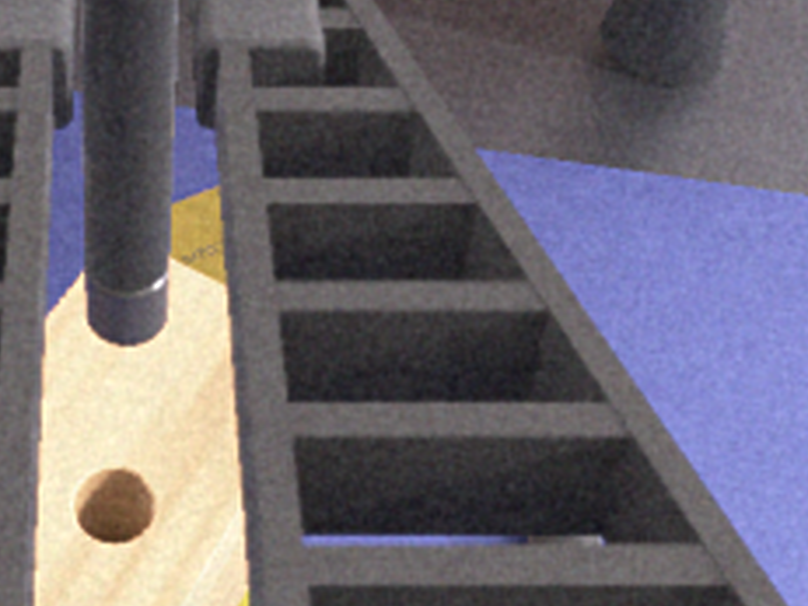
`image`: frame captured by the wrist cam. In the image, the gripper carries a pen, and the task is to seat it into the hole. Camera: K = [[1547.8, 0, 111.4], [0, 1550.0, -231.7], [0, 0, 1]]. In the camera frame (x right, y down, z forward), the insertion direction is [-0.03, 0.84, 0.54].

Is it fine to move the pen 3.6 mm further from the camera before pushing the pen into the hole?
Not yet. That move goes the wrong way. Shift the pen 3.6 mm nearer to the camera. Then guide it straight in.
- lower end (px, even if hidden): (126, 316)
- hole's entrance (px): (113, 503)
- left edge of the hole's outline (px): (73, 501)
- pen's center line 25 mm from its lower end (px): (128, 177)
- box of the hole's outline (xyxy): [73, 467, 152, 542]
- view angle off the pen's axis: 38°
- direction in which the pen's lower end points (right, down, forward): [0.00, 0.84, 0.54]
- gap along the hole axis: 34.6 mm
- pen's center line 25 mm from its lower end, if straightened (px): (134, 177)
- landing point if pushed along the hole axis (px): (117, 479)
